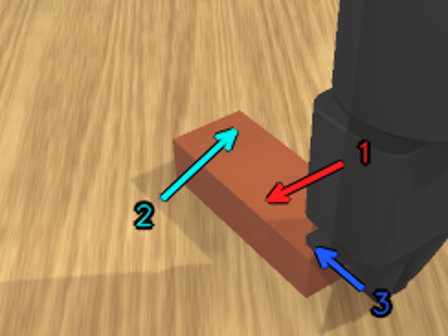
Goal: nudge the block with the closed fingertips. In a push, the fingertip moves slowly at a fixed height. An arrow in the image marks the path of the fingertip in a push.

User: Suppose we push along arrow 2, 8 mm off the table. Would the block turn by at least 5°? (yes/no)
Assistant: yes
